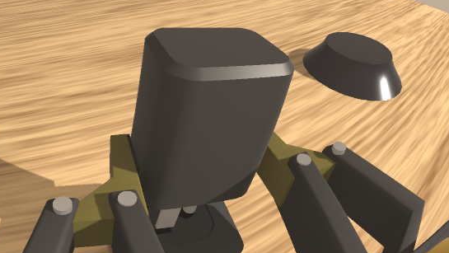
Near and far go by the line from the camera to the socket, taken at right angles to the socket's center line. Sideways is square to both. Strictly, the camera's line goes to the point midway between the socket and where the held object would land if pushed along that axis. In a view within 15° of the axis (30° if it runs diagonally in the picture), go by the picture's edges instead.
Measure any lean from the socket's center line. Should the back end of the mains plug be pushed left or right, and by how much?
Left, 4.3°
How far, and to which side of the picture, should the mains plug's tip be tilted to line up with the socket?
4.3° to the right
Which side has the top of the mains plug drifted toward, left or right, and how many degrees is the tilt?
Right, 4.3°
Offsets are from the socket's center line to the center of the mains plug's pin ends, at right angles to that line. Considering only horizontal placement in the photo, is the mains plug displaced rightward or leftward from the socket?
It's displaced rightward.
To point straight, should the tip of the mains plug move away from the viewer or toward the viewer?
away
